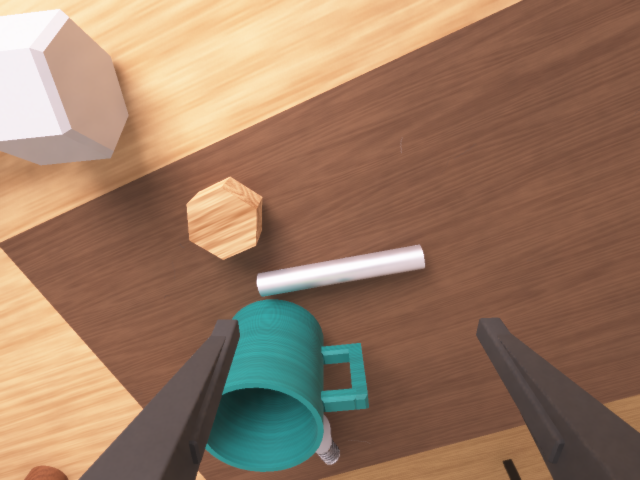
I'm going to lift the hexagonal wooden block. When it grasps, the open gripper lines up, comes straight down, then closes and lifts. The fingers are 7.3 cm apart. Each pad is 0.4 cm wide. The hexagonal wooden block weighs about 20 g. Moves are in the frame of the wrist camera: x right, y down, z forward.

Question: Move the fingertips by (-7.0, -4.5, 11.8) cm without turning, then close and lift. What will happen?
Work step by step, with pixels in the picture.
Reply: Open fingertips: (169, 211) and (285, 209)
Their height above the table: 0.9 cm
Way in: clear.
The fingers overlap it by 1.4 cm from their tips.
Width at the pads: 4.0 cm
Once gripped, the pads press on it about 5° from head-on.
Weight: about 20 g
Center of mass: (226, 218), 0.4 cm horizontally from the middle of where it's gripped
The pads can hold that.
Answer: It's held firmly, and lifts cleanly.
